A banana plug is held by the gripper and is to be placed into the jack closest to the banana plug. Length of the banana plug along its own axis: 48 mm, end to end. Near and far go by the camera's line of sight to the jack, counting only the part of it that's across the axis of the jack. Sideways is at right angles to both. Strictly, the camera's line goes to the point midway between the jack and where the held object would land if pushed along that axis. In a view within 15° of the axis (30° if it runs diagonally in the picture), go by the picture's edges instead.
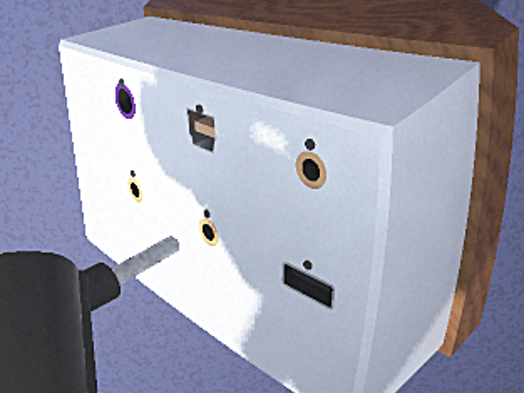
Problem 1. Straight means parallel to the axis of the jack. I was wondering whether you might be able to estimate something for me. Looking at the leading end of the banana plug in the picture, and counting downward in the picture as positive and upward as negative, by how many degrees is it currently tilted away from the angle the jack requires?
-4°
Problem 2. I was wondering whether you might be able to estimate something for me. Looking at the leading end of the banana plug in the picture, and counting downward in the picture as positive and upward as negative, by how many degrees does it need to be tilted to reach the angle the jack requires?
+4°
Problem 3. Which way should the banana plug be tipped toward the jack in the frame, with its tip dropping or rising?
dropping
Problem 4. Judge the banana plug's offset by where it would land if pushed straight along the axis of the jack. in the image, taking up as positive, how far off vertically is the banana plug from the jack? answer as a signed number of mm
+1 mm
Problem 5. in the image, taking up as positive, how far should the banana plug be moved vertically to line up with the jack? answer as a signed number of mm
-1 mm
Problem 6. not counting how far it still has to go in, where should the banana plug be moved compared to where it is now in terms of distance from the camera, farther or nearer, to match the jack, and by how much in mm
farther, 2 mm
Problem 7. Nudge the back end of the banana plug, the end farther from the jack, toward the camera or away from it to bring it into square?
Away from it
